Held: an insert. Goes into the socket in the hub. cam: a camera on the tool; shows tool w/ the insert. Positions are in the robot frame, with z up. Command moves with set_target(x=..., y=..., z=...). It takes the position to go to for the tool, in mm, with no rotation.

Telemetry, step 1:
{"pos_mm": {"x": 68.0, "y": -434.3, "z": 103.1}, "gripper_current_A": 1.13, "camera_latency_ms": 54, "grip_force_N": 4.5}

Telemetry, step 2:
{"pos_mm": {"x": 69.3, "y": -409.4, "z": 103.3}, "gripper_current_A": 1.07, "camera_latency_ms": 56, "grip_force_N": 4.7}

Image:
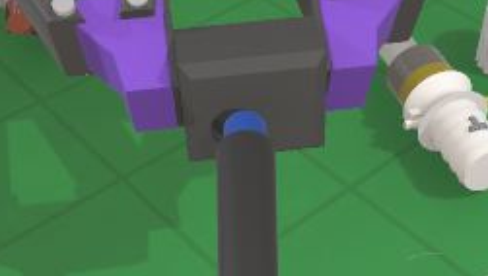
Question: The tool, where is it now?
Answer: {"x": 69.3, "y": -409.4, "z": 103.3}
